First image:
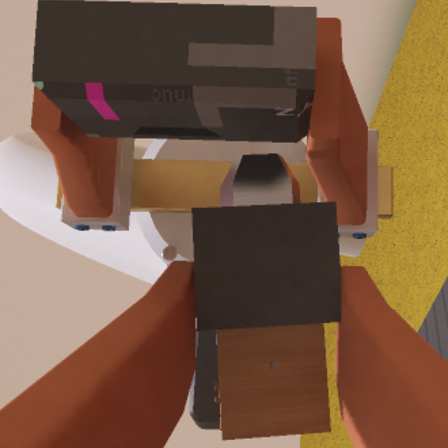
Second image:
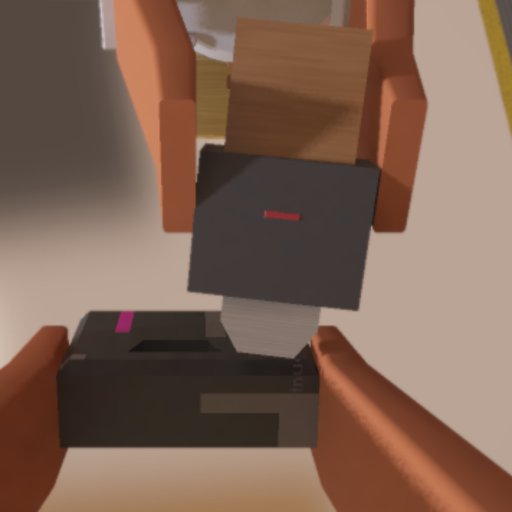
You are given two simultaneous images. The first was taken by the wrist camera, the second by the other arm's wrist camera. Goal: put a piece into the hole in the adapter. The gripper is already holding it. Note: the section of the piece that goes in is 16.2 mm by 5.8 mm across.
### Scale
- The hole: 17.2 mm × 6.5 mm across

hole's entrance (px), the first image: [175, 131]
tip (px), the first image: [259, 155]
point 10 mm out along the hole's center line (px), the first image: [173, 183]
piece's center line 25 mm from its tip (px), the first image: [266, 281]
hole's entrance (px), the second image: [175, 345]
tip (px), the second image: [265, 351]
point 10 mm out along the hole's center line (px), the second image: [174, 293]
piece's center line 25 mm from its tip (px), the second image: [282, 208]
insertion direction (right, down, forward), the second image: [0.00, 0.97, 0.26]
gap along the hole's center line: 2.3 mm
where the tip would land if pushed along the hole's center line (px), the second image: [265, 364]
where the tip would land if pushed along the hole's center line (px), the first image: [259, 144]
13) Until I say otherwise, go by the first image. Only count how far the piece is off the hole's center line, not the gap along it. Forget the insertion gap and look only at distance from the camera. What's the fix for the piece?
Move it toward the camera.
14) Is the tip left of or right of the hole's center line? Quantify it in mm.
16.3 mm right
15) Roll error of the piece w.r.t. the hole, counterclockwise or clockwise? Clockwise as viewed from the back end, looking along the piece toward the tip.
clockwise
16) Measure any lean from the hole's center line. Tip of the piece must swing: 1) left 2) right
2
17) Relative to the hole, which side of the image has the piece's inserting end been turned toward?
Left
